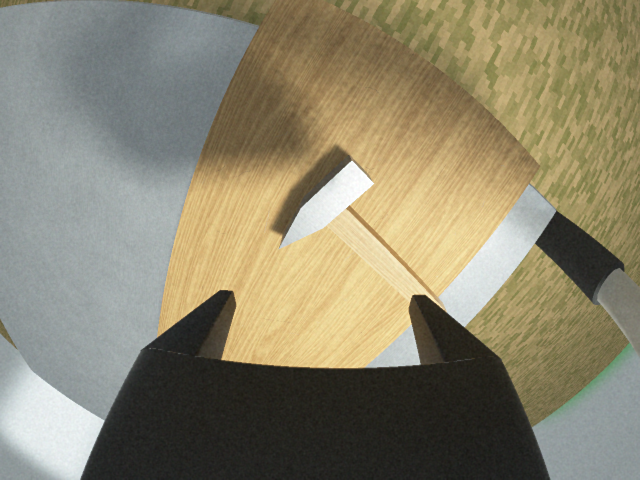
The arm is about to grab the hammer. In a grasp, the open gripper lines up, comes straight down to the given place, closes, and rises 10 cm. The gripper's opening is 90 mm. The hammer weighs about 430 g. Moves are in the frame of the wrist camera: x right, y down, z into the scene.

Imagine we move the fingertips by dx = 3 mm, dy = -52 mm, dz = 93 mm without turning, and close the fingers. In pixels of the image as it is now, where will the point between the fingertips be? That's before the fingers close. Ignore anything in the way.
[324, 214]

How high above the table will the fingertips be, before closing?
21 mm

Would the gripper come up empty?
No.

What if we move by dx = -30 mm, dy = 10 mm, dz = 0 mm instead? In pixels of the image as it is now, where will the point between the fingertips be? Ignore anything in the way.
[263, 319]

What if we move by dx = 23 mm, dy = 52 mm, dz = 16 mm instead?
[360, 378]
